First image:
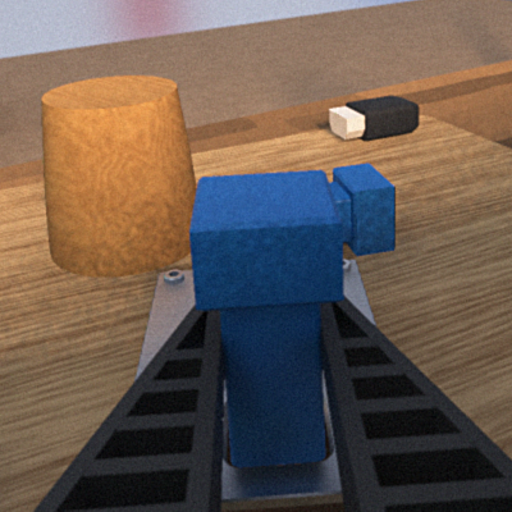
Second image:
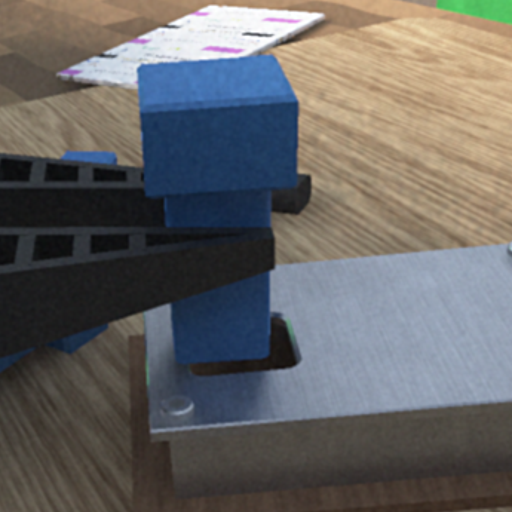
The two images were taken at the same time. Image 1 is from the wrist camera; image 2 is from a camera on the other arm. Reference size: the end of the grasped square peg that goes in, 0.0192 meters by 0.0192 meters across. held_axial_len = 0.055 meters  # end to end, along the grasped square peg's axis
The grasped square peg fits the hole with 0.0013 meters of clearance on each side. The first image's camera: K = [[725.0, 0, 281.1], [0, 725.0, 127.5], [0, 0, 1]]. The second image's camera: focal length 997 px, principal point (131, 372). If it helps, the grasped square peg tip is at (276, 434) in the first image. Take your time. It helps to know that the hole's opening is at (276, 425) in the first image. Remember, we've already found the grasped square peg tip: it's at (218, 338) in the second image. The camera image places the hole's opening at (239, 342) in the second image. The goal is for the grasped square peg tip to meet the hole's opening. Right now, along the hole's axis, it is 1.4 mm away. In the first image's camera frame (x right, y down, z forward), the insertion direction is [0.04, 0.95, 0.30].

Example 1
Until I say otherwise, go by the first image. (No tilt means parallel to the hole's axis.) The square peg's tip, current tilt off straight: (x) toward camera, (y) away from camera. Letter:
x

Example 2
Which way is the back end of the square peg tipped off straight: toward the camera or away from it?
The back end is tipped away from the camera.
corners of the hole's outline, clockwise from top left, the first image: (227, 396), (321, 390), (332, 458), (225, 466)
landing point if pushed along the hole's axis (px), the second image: (219, 344)
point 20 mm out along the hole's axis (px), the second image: (236, 256)
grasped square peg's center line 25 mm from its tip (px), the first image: (271, 330)

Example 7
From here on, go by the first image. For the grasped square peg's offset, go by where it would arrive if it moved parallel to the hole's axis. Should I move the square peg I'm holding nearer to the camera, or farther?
I should move it farther.

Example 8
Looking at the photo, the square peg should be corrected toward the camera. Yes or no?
No
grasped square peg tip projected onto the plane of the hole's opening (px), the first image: (277, 439)

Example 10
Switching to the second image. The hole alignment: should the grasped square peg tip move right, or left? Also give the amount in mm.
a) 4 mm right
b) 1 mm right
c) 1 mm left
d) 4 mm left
a

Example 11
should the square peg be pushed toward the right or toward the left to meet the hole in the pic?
toward the right
